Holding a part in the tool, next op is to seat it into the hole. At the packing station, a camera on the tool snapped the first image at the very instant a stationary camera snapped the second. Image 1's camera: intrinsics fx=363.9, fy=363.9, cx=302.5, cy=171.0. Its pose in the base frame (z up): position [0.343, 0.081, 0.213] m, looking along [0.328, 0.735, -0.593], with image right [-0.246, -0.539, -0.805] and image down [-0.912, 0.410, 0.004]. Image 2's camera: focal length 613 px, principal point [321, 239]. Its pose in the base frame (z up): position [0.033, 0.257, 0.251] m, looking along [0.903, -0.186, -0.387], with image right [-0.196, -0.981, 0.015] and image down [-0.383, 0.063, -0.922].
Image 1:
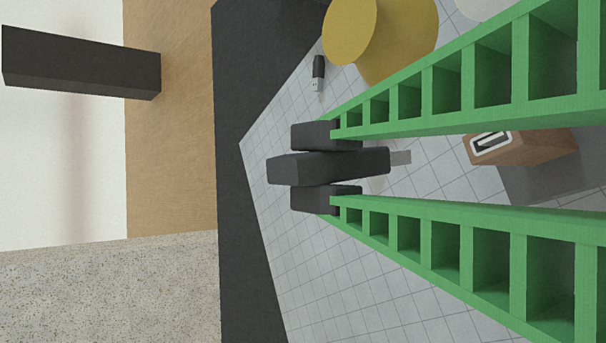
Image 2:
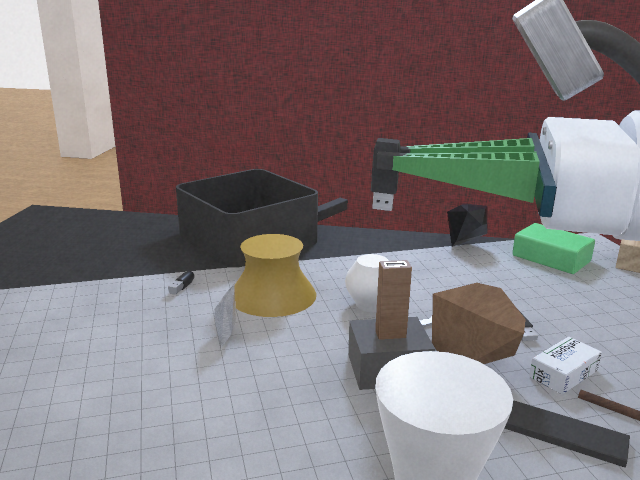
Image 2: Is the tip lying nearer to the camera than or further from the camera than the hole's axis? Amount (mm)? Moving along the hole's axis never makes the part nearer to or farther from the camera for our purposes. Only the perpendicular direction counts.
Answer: 5 mm nearer
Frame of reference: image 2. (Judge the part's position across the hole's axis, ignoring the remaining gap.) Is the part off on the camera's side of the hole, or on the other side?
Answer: the camera's side
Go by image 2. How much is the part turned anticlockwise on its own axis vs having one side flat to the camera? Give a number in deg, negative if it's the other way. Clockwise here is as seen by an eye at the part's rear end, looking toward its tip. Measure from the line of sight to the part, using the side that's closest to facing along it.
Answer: -7
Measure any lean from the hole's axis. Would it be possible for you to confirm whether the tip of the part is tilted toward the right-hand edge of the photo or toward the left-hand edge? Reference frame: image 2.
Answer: It is tilted toward the left-hand edge.
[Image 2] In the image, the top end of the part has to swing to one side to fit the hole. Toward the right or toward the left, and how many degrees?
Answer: Toward the left, 2°
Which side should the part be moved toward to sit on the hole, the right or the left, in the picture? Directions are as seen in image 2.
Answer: right
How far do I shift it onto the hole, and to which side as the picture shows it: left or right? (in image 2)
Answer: 10 mm to the right
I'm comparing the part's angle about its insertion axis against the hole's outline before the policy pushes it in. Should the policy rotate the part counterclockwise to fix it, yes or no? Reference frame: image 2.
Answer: Yes.
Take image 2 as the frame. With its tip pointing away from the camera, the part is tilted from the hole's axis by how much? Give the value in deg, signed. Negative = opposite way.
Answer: +6
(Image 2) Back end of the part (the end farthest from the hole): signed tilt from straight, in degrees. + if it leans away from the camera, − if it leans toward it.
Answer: -6°
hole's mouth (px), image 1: [490, 140]
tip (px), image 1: [395, 157]
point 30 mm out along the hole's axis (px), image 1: [441, 136]
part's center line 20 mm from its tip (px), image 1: [351, 162]
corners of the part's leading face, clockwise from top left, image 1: [379, 150], [411, 149], [412, 164], [380, 164]
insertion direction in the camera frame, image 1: [0.81, 0.00, 0.59]
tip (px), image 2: [382, 208]
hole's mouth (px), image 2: [395, 264]
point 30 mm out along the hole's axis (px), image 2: [398, 221]
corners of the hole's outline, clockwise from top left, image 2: [385, 263], [403, 262], [405, 265], [387, 266]
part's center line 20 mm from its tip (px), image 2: [384, 178]
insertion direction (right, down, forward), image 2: [-0.01, 0.92, 0.39]
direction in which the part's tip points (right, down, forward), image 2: [-0.03, 0.88, 0.48]
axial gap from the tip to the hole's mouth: 40 mm
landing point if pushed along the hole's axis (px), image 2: [379, 266]
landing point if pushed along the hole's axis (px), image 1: [463, 159]
